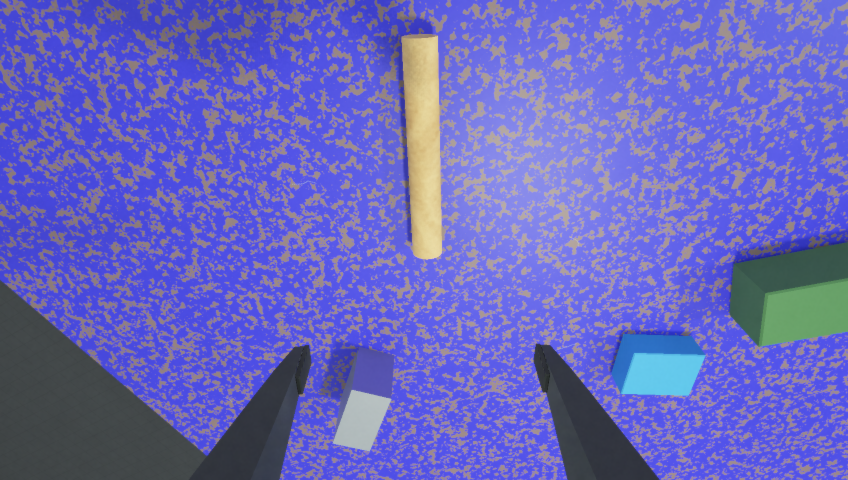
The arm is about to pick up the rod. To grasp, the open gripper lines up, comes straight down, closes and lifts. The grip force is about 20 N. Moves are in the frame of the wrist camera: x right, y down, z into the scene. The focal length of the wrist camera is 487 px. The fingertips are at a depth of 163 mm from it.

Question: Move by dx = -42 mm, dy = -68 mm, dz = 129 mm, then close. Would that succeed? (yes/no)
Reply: no

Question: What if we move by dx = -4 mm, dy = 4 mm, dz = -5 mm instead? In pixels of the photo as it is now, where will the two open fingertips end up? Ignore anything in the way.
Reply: (294, 368) and (524, 366)

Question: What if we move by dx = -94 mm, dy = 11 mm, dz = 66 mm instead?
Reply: (143, 343) and (302, 342)

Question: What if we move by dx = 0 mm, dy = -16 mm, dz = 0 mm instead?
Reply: (310, 305) and (534, 303)

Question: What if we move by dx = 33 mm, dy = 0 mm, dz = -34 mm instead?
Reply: (406, 383) and (689, 381)

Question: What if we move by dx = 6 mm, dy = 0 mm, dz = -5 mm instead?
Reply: (326, 356) and (556, 355)

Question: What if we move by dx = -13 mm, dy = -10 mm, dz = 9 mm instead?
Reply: (281, 317) and (492, 316)

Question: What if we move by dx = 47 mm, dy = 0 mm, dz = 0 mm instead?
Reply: (451, 353) and (674, 351)
